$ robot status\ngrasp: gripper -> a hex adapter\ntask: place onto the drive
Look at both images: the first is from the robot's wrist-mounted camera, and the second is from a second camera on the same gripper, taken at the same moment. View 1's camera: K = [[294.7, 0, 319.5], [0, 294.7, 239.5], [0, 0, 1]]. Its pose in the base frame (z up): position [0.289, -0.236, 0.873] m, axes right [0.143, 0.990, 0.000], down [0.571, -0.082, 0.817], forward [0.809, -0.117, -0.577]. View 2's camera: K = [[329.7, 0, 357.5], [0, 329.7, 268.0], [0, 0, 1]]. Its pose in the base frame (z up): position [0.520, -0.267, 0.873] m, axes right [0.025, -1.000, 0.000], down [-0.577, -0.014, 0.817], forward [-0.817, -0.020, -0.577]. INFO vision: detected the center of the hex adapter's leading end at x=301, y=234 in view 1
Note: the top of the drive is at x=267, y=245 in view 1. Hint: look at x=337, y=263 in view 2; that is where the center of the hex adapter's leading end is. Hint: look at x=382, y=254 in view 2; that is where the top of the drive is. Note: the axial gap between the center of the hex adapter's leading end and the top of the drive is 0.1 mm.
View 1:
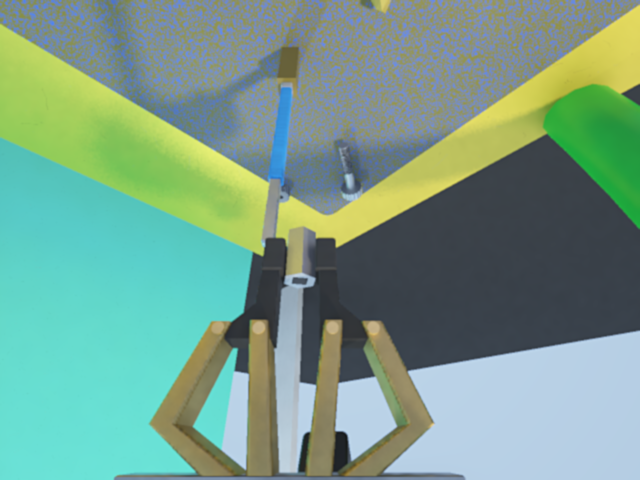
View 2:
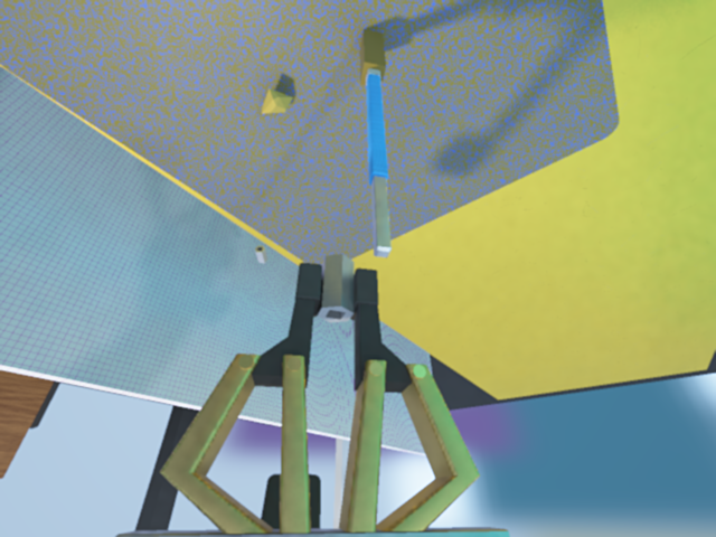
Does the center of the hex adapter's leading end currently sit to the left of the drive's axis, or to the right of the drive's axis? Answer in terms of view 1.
Right
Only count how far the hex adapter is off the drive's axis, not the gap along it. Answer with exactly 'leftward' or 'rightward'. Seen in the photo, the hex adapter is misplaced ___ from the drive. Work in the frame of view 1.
rightward
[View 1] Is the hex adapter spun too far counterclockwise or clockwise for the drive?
Clockwise
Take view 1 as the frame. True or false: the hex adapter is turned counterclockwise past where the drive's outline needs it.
False
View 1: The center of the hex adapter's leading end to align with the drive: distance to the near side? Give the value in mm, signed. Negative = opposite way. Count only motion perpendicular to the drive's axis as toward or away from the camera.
-12.0
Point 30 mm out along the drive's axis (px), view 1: x=261, y=299
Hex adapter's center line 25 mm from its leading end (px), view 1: x=299, y=280
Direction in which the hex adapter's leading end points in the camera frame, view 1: [0.00, -0.82, 0.58]
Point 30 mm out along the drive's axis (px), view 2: x=386, y=318
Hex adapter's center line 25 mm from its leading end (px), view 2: x=335, y=314
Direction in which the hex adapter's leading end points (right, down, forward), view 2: [0.00, -0.82, 0.58]
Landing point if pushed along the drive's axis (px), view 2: x=337, y=262
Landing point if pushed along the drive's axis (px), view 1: x=301, y=234
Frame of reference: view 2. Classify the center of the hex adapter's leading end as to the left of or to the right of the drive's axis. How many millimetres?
Left, 19.4 mm
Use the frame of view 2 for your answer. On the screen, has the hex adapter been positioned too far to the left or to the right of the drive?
It has been positioned too far to the left.
